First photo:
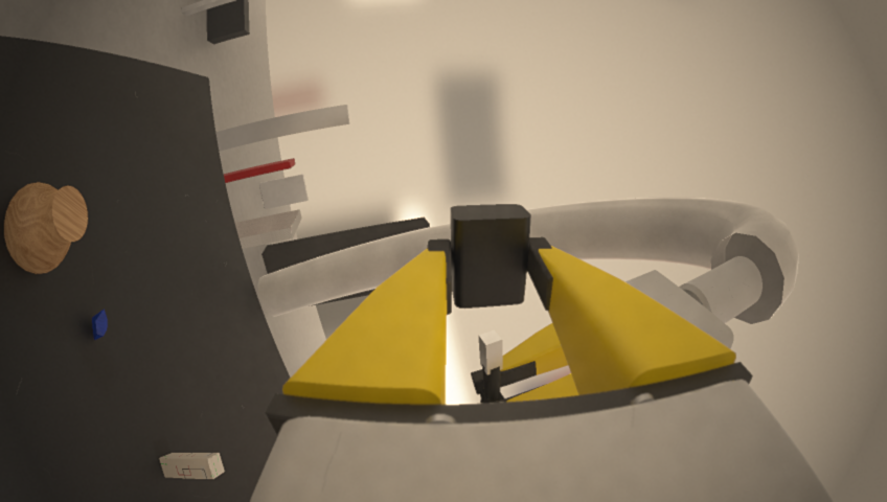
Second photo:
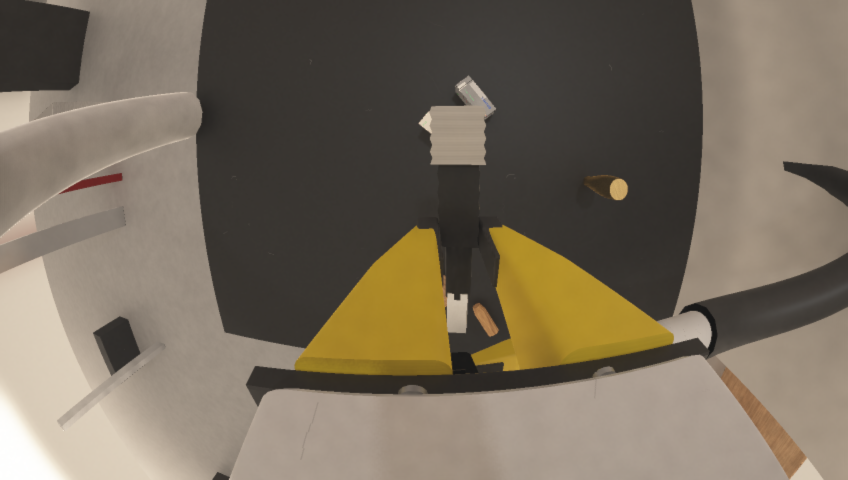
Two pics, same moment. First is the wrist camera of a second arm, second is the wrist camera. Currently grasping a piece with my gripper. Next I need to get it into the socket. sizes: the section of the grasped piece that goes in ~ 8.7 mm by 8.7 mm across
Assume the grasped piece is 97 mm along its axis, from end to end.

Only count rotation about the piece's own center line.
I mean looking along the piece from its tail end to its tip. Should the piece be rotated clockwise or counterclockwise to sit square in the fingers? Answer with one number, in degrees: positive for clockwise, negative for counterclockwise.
-10.4

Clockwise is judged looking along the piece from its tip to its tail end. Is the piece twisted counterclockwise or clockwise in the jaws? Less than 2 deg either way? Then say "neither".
counterclockwise

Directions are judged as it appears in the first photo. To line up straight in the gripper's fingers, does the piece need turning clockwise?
yes
